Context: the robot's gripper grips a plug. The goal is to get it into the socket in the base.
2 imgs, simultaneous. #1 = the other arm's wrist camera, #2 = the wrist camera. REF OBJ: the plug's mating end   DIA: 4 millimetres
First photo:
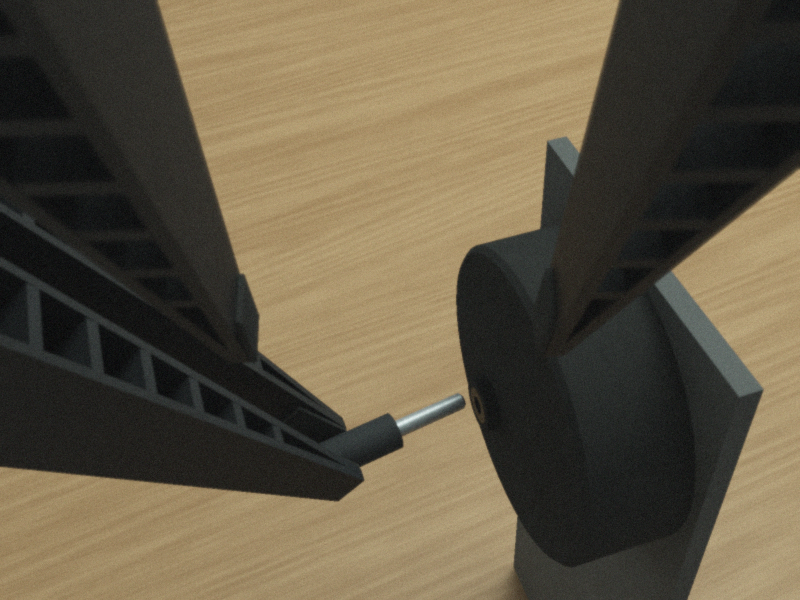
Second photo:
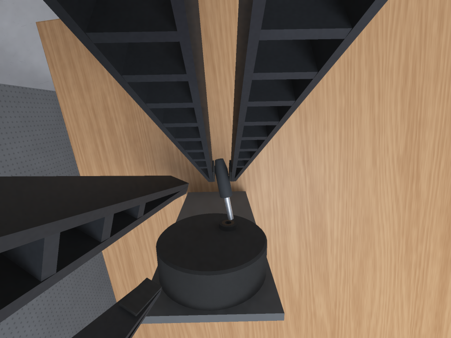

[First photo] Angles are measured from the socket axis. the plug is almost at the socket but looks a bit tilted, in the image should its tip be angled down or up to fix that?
its tip should be angled down.

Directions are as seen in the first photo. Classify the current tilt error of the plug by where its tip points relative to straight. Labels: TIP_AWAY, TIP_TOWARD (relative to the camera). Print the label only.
TIP_AWAY

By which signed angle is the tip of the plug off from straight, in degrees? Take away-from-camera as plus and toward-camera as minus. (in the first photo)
+6°

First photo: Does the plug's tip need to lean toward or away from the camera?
It needs to lean toward the camera.

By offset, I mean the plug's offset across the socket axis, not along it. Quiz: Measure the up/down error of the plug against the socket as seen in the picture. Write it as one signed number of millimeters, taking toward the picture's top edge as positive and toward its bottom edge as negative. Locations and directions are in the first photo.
+2 mm

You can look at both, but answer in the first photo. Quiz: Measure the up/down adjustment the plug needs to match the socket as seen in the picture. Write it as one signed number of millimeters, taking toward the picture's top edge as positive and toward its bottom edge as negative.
-2 mm

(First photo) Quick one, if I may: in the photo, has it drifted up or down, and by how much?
Up, 2 mm
